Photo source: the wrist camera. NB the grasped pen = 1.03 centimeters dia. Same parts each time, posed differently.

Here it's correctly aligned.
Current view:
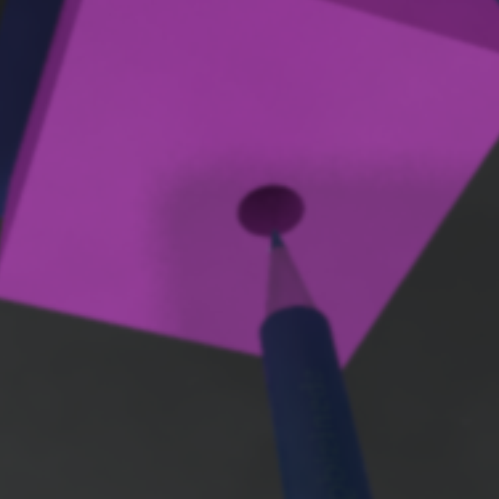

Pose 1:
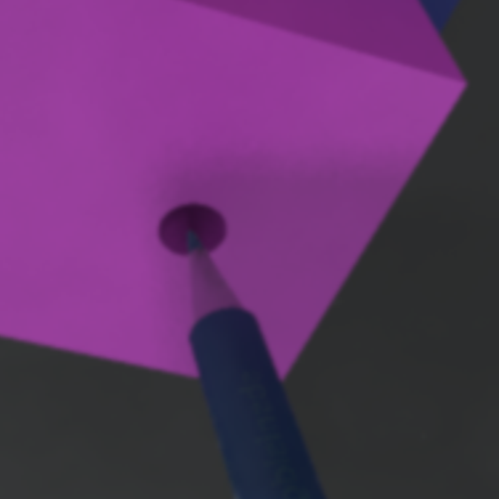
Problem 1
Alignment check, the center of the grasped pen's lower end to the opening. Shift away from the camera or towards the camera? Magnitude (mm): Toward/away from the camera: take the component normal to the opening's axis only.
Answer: 0 mm

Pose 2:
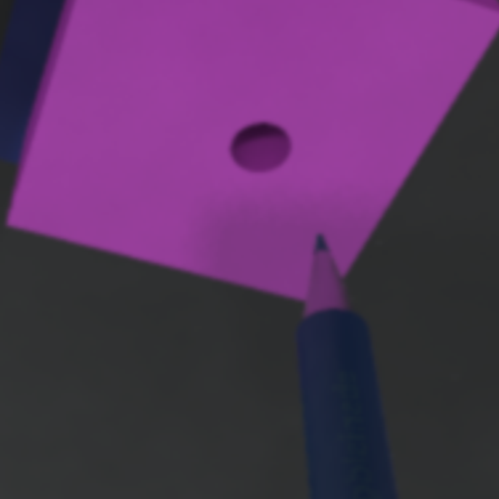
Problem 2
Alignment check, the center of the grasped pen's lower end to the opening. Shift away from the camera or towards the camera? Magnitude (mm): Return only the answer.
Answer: 2 mm towards

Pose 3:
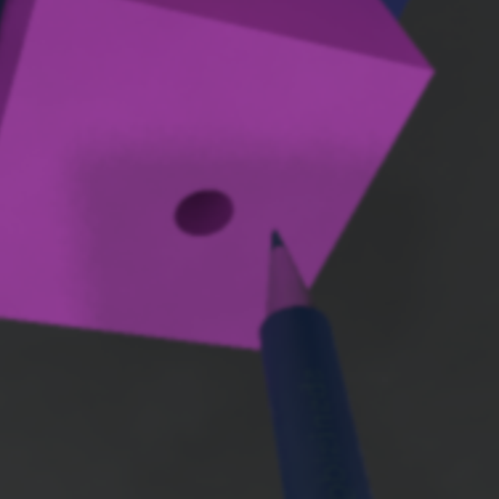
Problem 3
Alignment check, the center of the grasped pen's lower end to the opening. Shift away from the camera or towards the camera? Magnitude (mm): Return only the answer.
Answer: 8 mm away

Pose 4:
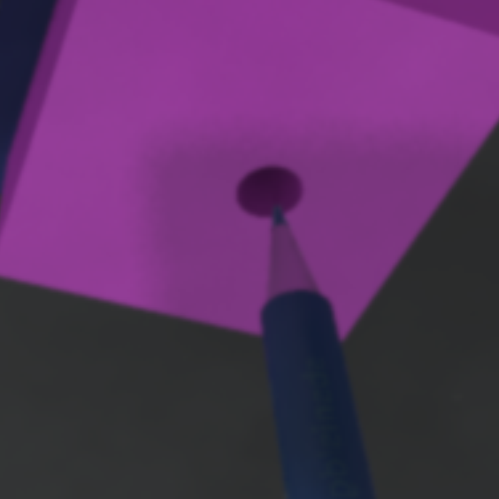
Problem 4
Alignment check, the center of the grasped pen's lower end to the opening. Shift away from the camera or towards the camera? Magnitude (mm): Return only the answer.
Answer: 3 mm away
